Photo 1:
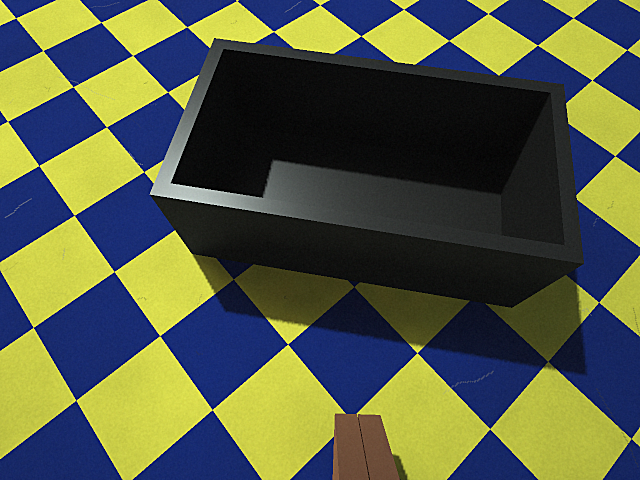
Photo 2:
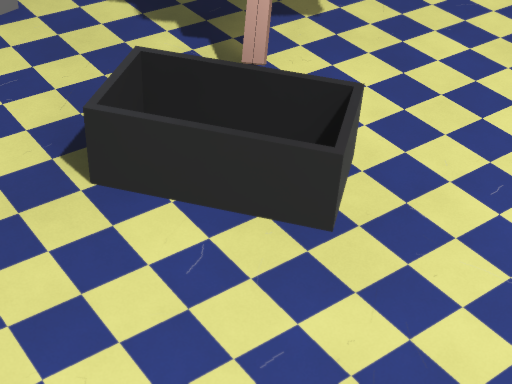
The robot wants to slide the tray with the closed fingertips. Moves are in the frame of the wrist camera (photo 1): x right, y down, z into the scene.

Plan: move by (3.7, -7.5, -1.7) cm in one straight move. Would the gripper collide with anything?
No.
